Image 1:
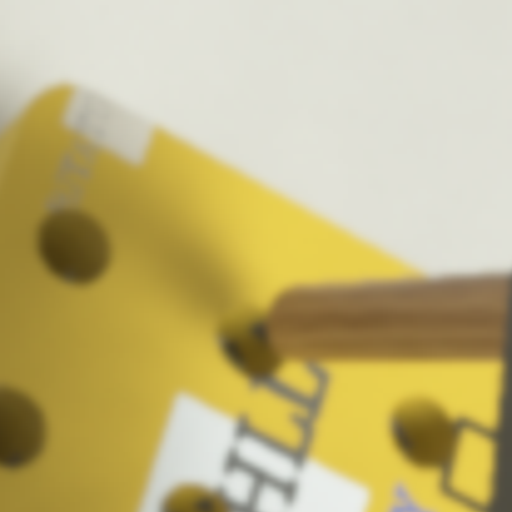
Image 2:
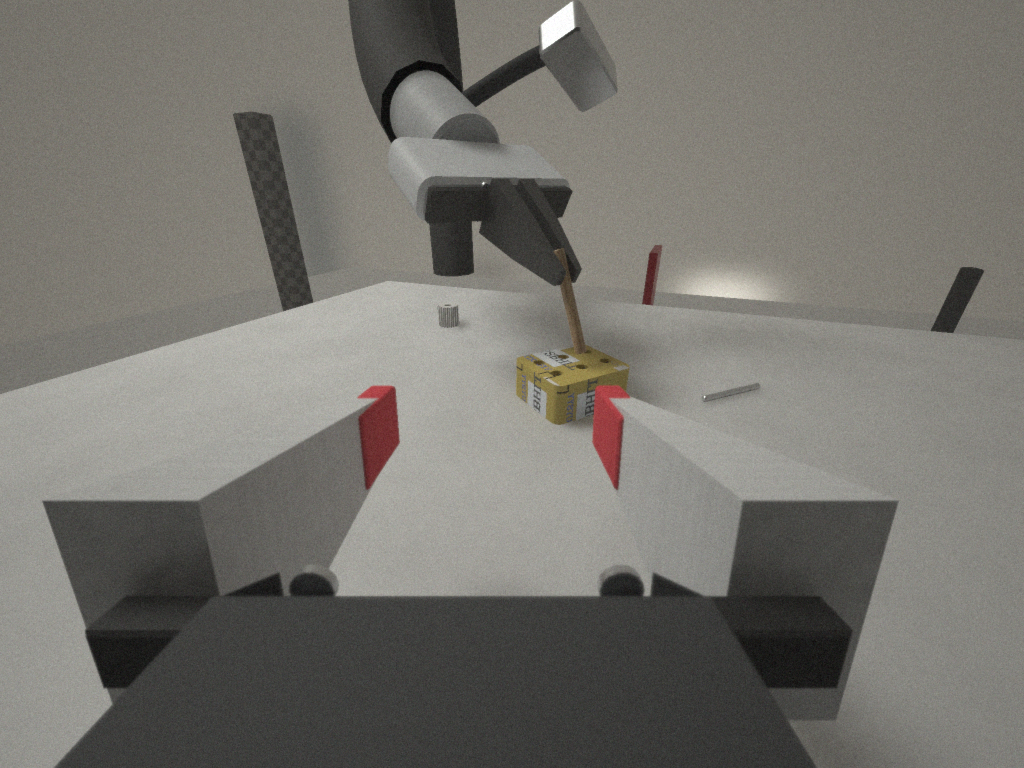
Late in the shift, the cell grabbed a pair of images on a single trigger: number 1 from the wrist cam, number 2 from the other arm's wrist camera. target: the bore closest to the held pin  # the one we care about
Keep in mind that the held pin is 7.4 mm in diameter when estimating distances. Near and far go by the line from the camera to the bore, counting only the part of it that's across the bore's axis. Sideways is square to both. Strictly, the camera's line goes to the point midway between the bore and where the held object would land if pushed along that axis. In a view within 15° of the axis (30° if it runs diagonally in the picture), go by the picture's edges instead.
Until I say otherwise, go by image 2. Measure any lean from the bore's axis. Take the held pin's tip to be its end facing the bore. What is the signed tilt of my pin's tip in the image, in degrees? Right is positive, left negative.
17°
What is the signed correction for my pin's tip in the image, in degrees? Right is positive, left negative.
-17°
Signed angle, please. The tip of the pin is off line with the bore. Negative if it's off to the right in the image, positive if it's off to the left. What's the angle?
-17°
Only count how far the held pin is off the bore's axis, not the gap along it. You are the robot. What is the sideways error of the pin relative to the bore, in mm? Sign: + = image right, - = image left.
-1 mm
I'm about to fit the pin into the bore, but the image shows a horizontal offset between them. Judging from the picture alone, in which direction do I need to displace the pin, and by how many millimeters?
Right, 1 mm.
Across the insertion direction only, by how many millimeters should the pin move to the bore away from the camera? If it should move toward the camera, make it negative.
-1 mm
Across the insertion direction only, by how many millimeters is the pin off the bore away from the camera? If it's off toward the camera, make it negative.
+1 mm
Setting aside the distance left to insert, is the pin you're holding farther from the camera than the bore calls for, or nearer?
Farther
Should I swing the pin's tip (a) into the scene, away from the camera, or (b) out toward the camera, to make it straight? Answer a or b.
a
